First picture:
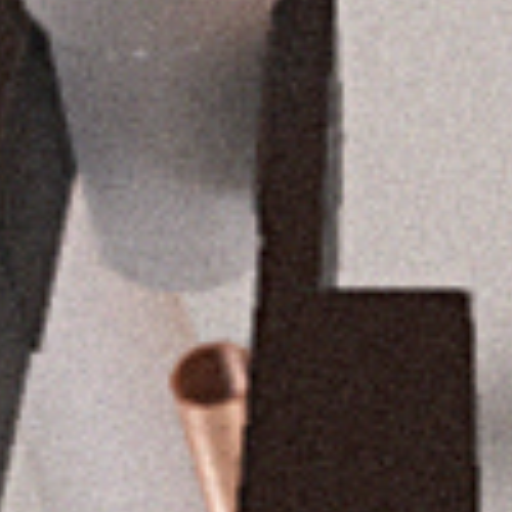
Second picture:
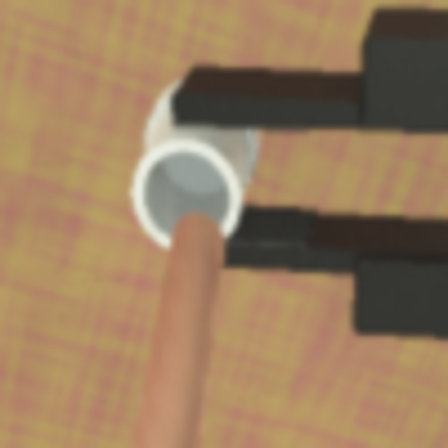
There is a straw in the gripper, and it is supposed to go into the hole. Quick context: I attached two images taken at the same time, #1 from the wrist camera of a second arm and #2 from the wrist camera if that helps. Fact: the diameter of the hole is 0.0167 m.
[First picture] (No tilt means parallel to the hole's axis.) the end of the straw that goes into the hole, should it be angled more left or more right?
right

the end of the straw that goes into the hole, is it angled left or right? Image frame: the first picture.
left

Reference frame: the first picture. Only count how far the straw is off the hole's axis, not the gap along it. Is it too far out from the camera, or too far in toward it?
Too far in toward the camera, 4 mm.

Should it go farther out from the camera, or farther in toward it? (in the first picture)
Farther out from the camera, 4 mm.

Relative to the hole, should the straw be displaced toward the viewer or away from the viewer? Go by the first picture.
Away from the viewer
